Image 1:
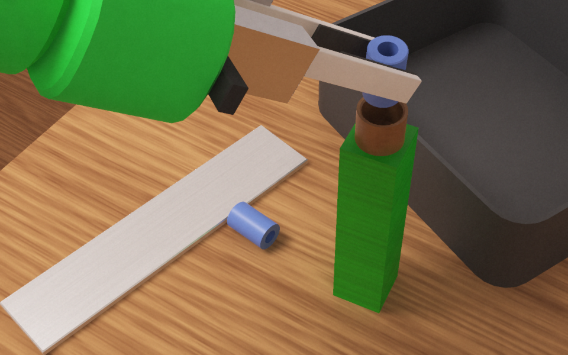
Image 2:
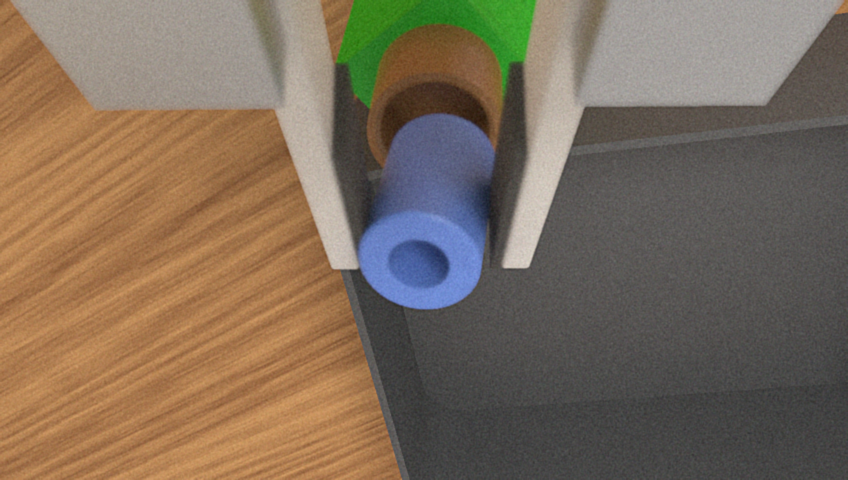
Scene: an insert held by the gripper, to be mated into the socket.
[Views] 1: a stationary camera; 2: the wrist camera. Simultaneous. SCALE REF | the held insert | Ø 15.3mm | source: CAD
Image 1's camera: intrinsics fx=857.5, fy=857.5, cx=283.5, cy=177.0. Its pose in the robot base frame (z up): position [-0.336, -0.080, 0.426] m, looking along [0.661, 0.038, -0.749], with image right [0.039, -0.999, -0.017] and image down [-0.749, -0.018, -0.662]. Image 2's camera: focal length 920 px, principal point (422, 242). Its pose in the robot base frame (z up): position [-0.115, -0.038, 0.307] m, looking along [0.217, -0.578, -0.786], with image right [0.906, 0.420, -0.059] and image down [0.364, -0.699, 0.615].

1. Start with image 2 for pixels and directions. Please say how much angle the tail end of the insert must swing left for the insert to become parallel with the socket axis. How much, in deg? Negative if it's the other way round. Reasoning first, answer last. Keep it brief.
Tip at (442, 161)
20 mm back along its center line: (423, 245)
If it were straight, that would be at (435, 247)
The difference has a component of 12.8 px left
At about 7.92 px/mm, that's 12.8 / 7.92 = 1.6 mm
Its tail end leans asin(1.6 / 20) = 5° that way, so its tip points right
Answer: -5
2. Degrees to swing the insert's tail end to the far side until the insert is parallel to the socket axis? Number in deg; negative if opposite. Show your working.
Tip at (442, 161)
20 mm back along its center line: (423, 245)
If it were straight, that would be at (435, 247)
The difference has a component of 0.6 px to the near side
At about 6.21 px/mm, that's 0.6 / 6.21 = 0.1 mm
Its tail end leans asin(0.1 / 20) = 0° that way
Answer: 0
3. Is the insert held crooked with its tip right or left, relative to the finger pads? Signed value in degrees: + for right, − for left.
8
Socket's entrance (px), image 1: (382, 109)
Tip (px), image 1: (381, 93)
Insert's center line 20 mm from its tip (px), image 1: (386, 56)
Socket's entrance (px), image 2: (434, 133)
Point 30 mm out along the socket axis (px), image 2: (422, 259)
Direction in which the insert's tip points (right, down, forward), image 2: [0.14, -0.60, 0.79]
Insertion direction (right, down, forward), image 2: [0.06, -0.61, 0.79]
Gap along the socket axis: 7.5 mm
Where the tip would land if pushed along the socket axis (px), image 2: (444, 133)
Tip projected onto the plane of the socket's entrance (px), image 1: (380, 106)
